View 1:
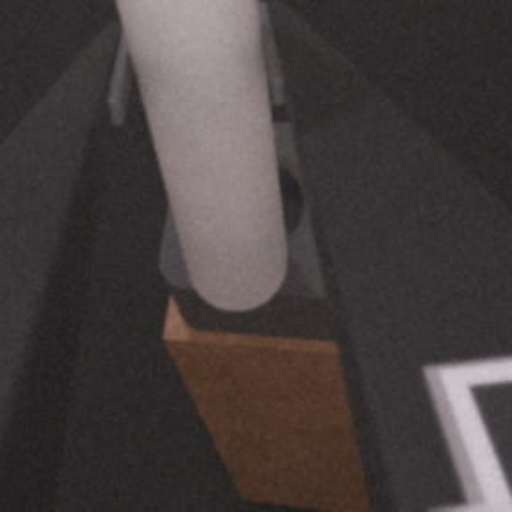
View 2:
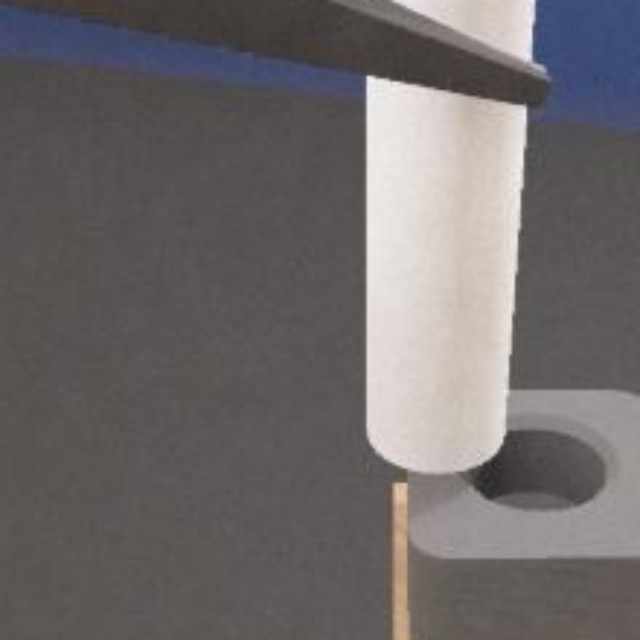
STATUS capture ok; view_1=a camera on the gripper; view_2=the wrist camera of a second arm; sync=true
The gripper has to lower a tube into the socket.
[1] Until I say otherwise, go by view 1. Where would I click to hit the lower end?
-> x=237, y=258
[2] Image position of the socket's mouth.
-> x=254, y=199
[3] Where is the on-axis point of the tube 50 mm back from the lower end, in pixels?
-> x=211, y=122
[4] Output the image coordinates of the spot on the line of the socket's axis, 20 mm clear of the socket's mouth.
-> x=241, y=153
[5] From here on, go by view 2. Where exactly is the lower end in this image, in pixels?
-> x=436, y=429
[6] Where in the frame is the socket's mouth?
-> x=537, y=460
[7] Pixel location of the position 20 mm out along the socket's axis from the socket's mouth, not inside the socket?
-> x=543, y=360
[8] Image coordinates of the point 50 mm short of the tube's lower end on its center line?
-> x=445, y=160
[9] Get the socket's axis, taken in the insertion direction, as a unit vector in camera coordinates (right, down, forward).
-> [-0.09, 0.79, 0.60]
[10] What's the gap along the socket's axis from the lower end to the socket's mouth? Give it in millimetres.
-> 5.3 mm
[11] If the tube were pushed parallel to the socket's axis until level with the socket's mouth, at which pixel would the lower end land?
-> x=435, y=455
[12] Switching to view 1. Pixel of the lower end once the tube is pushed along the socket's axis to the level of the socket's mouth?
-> x=240, y=269
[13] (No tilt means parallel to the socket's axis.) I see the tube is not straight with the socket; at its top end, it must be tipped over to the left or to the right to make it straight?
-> It must be tipped to the left.
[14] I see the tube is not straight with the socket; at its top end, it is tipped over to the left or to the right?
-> It is tipped to the right.
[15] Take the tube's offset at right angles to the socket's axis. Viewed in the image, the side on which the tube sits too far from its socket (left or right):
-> Left
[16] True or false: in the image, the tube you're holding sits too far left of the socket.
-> True
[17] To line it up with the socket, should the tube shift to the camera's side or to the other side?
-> the other side
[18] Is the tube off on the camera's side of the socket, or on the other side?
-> the camera's side
